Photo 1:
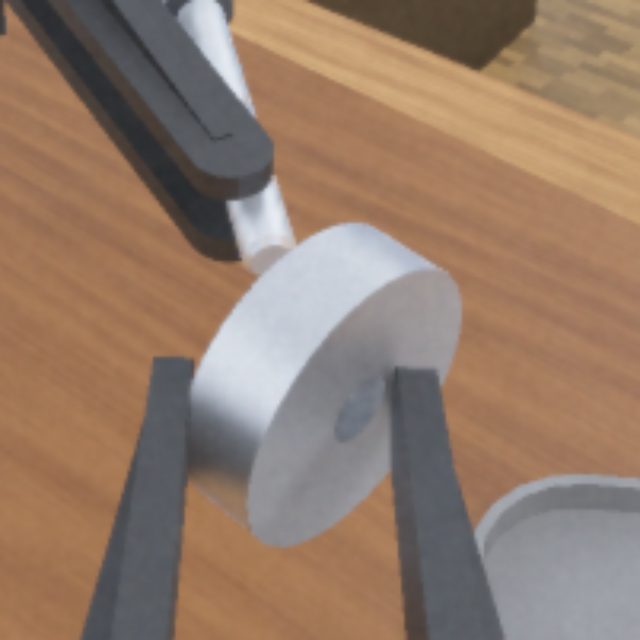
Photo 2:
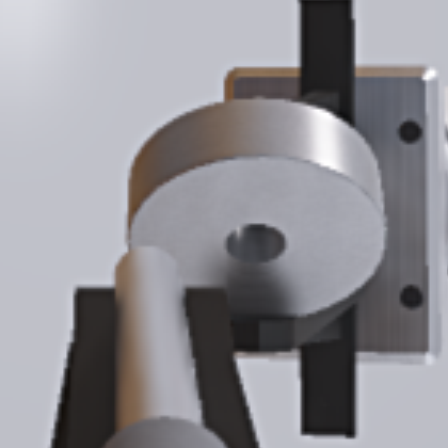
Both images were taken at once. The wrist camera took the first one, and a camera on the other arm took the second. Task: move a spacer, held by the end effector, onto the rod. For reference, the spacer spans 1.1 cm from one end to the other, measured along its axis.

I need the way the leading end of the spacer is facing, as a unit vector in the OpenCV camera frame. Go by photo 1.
[-0.72, -0.44, 0.54]

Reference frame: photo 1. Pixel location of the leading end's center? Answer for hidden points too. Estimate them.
[290, 359]

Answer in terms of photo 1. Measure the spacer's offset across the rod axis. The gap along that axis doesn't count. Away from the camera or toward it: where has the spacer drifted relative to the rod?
Toward it

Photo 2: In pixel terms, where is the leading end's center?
[256, 244]

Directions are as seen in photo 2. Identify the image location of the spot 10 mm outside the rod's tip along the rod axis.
[144, 251]

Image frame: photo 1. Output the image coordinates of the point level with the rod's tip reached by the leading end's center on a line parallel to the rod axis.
[237, 177]

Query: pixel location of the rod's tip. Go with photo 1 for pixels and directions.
[271, 260]

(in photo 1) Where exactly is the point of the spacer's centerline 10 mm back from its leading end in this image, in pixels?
[356, 407]

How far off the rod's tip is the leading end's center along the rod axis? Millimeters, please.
31.1 mm

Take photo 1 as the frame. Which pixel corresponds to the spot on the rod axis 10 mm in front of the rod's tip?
[287, 314]

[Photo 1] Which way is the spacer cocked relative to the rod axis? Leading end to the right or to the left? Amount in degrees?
left, 33.8°

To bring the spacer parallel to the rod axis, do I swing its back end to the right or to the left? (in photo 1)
left

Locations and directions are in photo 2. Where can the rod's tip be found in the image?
[146, 275]

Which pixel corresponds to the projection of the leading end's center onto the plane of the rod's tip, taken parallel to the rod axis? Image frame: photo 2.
[280, 318]

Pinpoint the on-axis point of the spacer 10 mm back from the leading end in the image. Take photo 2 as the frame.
[253, 189]

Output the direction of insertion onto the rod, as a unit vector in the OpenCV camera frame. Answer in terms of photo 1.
[-0.20, -0.63, 0.75]

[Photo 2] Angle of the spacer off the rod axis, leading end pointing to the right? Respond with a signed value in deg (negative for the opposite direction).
-8.8

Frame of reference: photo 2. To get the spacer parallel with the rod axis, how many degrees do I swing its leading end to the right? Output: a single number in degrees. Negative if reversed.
8.8
